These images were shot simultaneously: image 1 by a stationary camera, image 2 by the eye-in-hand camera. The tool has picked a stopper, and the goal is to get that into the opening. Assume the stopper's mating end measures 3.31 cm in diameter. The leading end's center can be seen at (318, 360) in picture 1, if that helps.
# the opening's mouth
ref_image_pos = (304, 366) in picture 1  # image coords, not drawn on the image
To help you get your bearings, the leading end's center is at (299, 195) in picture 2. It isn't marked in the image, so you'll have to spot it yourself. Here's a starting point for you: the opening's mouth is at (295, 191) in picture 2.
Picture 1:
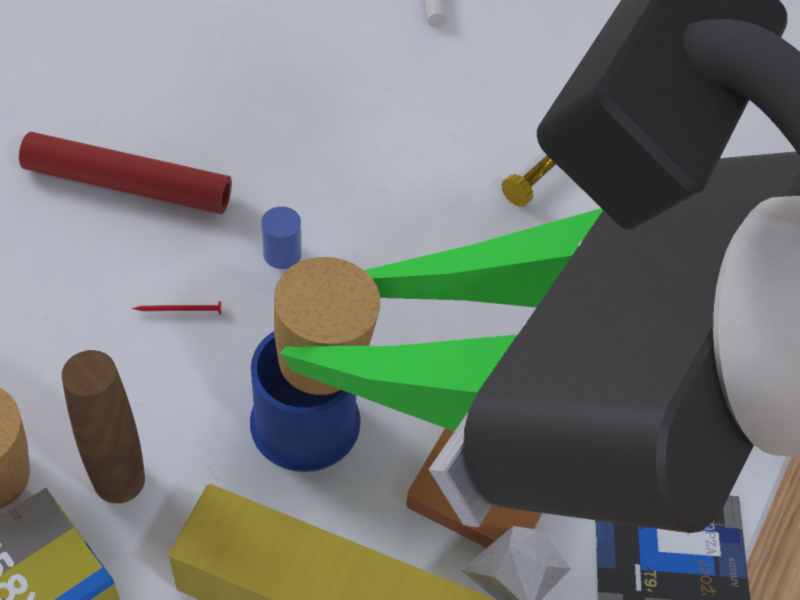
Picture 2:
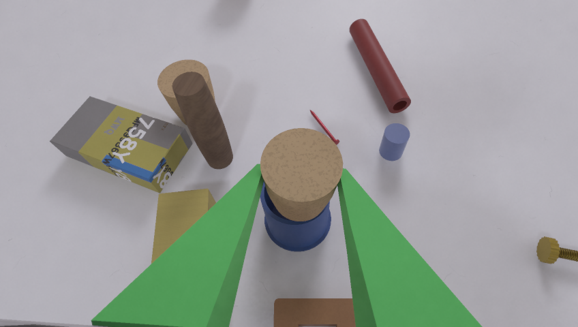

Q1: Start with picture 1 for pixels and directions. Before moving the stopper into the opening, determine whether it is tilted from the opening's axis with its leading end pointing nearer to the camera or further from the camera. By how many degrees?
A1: 1 degree nearer

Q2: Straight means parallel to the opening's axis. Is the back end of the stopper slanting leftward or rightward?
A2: It slants rightward.

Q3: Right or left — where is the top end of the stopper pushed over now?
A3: It is pushed over to the right.

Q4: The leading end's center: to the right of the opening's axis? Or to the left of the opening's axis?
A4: Right

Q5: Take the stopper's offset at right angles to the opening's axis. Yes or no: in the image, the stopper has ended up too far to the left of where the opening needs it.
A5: No
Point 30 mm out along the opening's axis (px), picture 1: (303, 318)
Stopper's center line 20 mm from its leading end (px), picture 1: (323, 328)
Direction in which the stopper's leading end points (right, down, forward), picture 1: [-0.13, 0.58, 0.80]
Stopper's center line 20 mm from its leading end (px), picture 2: (300, 179)
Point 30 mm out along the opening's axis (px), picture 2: (292, 162)
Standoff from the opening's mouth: 3.8 mm
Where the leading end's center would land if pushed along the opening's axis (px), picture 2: (300, 198)
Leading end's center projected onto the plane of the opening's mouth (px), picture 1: (318, 366)

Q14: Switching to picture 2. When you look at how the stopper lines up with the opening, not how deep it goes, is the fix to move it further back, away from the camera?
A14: Yes

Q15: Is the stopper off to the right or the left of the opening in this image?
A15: The right

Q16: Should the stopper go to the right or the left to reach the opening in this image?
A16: The left
